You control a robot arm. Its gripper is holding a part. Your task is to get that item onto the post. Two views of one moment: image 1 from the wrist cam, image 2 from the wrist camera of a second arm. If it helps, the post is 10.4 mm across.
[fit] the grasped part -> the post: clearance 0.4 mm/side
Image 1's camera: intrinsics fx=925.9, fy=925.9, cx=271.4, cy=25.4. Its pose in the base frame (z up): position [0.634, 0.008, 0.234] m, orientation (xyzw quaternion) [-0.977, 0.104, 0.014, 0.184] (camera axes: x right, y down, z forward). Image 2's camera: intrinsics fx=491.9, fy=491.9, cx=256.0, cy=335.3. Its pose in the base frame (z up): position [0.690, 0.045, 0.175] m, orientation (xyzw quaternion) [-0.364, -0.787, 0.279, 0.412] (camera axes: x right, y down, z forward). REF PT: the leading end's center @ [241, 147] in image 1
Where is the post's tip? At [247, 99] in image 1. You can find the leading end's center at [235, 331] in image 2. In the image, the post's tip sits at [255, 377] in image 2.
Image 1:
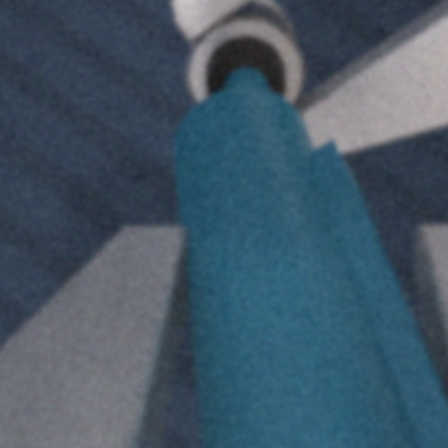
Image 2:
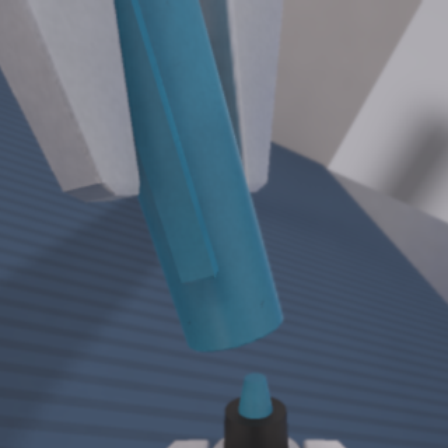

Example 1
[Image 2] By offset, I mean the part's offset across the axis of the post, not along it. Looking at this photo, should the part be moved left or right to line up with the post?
It should be moved right.

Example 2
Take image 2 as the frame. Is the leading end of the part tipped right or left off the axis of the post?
right

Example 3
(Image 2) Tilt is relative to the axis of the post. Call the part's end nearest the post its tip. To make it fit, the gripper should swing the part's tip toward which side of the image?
Left

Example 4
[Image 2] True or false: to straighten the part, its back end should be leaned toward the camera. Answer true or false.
true

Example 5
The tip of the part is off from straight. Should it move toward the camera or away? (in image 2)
away

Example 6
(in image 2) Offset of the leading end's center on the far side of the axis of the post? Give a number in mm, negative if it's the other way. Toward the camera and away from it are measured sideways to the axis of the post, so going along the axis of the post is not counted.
2.9

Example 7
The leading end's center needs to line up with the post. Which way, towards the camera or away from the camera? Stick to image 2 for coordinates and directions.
towards
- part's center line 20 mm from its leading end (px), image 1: [268, 258]
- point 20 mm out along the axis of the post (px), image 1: [250, 147]
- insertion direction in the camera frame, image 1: [-0.04, -0.14, 0.99]
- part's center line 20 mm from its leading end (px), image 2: [194, 195]
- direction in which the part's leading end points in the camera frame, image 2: [0.26, 0.91, 0.31]
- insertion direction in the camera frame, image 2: [0.01, 0.93, 0.37]
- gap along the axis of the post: 6.2 mm
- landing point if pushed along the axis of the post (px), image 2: [237, 369]
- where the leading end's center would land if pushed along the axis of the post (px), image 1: [241, 132]

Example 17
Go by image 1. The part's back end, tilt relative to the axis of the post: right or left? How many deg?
6° right

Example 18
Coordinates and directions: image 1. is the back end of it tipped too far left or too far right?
right
